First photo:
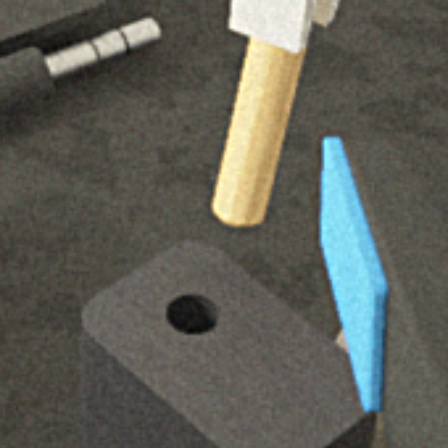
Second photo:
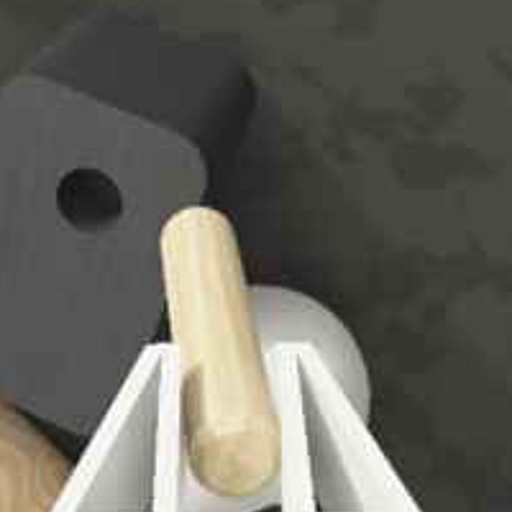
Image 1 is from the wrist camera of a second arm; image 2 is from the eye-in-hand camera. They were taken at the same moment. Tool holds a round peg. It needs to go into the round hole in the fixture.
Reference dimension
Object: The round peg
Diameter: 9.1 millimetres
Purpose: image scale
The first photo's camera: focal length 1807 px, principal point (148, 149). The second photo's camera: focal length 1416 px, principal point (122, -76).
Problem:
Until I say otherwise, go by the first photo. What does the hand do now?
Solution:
Tilt the round peg's back end 7° left and 17° closer to the camera, pivoting on its tip. Shift the round peg 6 mm left and 16 mm closer to the camera. Then guide it straight in.
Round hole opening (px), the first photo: (192, 314)
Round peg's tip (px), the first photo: (237, 217)
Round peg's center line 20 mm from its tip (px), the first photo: (260, 117)
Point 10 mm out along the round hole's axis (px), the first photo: (195, 275)
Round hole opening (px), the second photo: (89, 200)
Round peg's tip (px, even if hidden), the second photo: (197, 237)
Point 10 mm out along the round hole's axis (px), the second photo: (64, 232)
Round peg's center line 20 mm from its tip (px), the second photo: (211, 315)
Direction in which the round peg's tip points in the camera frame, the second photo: [-0.03, -0.22, 0.98]
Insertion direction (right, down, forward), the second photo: [0.29, -0.22, 0.93]
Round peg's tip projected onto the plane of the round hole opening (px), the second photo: (213, 209)
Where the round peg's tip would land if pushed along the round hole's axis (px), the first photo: (234, 251)
